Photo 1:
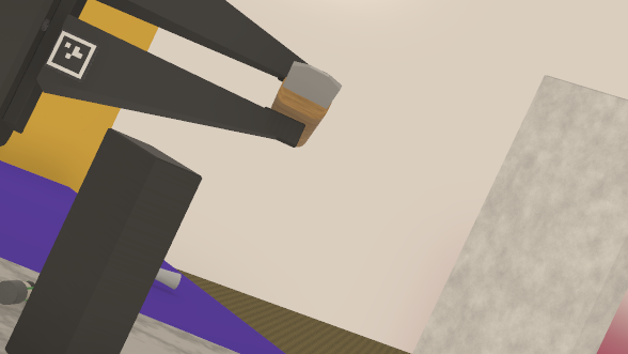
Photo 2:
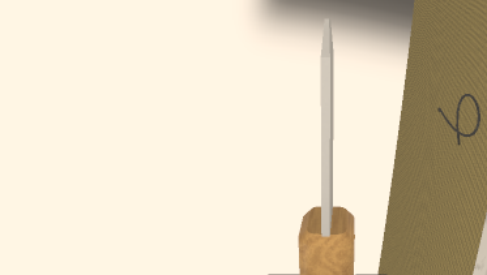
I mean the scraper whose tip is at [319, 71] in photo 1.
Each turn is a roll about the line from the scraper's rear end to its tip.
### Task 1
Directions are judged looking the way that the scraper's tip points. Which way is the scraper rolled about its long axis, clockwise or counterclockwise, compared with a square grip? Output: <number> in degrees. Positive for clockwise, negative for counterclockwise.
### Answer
-3
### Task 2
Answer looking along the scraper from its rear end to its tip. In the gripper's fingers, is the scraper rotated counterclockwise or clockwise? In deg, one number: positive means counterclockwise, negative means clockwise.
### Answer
3
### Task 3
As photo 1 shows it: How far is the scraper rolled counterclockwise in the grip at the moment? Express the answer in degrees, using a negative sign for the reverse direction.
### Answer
-3
